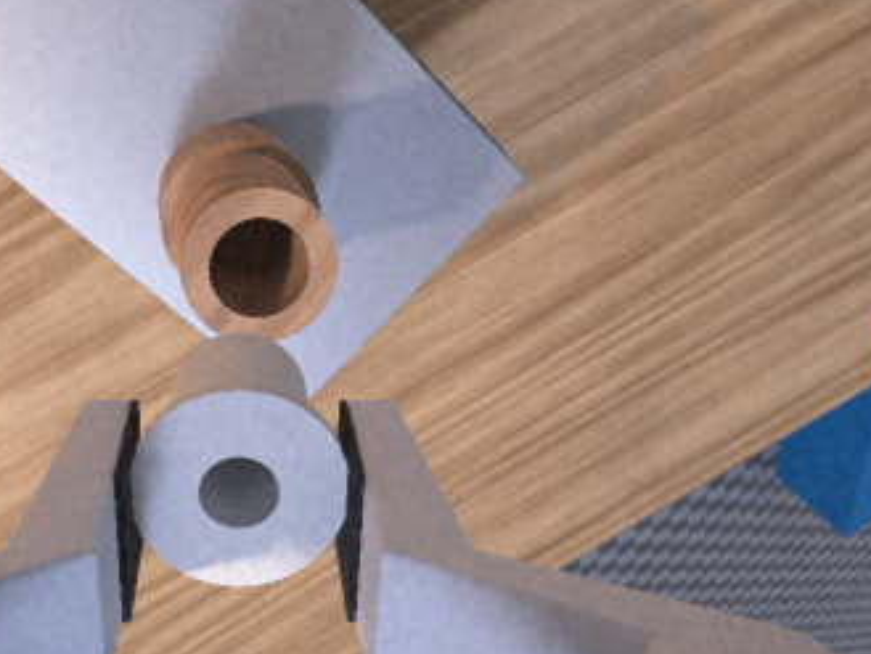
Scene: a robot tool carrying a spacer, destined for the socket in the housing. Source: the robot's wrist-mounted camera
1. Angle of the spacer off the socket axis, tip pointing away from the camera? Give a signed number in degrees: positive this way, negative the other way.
2.1
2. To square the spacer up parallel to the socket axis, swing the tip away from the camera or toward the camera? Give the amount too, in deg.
toward, 2.1°
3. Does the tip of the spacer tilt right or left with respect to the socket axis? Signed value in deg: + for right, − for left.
5.2
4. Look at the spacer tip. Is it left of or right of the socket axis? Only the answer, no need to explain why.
left
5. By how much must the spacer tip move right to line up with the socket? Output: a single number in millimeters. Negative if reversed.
7
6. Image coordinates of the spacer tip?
[239, 396]
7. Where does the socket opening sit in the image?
[259, 268]
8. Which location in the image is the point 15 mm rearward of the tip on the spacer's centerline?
[239, 462]
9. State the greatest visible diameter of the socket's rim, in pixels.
103 px
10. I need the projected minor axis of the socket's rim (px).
98 px
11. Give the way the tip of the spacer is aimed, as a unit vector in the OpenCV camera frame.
[0.00, -0.46, 0.89]
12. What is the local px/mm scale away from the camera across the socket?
6.9
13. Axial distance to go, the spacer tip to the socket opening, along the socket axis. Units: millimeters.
43 mm
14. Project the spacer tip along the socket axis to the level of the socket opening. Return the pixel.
[209, 274]
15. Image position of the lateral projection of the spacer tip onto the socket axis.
[307, 388]
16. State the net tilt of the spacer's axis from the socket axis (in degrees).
5.6°
